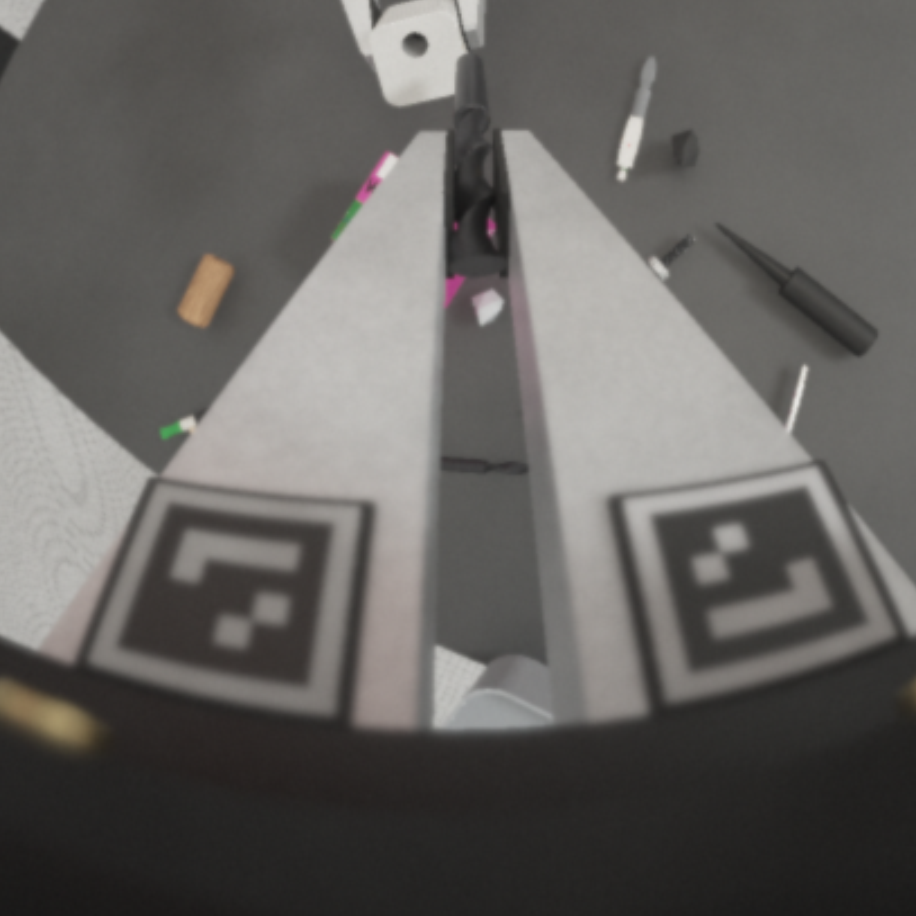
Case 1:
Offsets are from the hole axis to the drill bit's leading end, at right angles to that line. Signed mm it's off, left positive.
-16.2 mm
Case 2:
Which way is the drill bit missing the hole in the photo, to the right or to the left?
It's missing it to the right.
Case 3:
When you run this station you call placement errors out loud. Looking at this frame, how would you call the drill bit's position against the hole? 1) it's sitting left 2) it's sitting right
2
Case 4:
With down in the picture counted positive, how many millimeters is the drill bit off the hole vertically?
2.3 mm
